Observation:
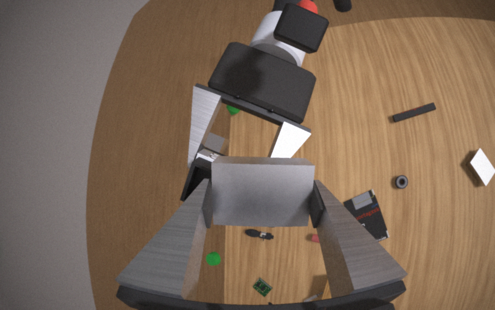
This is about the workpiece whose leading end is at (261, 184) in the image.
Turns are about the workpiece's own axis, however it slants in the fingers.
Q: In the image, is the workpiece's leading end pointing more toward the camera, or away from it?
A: away
